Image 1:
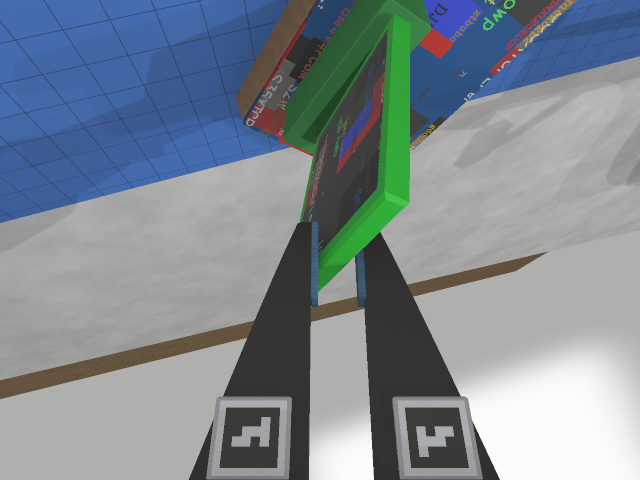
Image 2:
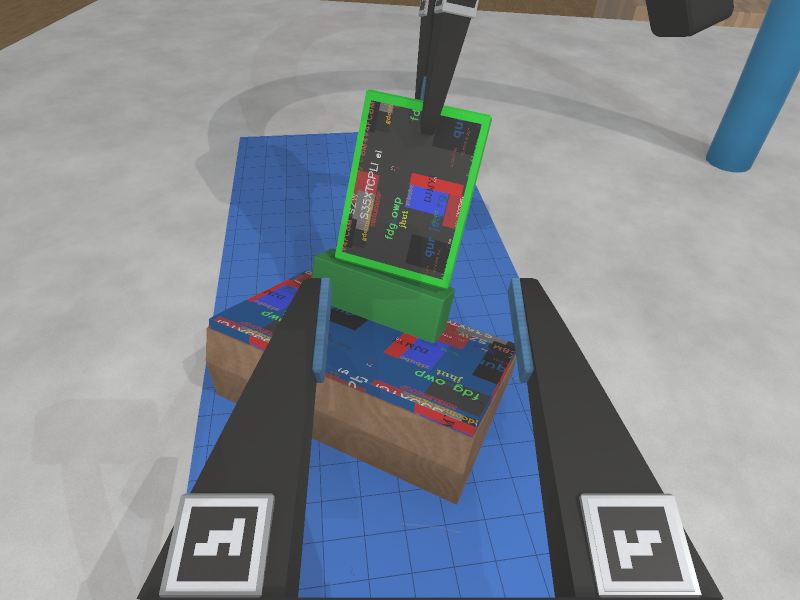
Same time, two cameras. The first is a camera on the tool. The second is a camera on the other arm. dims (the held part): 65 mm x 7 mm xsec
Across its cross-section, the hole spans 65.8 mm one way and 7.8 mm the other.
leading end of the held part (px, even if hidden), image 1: [357, 87]
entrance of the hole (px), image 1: [348, 91]
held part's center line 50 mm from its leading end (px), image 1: [346, 169]
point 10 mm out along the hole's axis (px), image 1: [349, 107]
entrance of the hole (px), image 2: [383, 272]
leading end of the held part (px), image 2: [391, 273]
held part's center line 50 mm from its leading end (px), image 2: [411, 182]
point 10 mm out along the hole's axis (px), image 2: [386, 255]
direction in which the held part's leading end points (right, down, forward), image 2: [-0.22, 0.94, 0.28]
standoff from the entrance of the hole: 1.5 mm
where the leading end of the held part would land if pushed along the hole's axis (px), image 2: [390, 275]
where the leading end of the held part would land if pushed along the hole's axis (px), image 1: [357, 84]

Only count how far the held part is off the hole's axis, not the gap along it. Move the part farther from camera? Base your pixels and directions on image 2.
Yes

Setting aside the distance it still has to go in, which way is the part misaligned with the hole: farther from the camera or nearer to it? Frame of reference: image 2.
Nearer

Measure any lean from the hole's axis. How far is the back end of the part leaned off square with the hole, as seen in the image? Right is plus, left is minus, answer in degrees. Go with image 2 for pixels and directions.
2°

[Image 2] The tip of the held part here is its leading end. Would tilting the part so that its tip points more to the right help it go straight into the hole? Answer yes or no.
yes

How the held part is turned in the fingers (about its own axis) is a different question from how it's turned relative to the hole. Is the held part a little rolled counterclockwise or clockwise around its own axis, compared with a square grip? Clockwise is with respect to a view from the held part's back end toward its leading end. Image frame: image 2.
clockwise

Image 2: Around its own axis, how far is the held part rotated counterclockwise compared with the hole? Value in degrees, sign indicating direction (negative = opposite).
7

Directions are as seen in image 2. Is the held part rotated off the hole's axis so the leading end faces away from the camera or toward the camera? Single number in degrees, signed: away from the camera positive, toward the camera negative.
-8

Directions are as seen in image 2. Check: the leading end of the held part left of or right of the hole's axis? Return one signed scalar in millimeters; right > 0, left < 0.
4.1

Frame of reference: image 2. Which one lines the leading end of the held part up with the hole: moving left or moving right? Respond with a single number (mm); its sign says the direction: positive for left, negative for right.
4.1
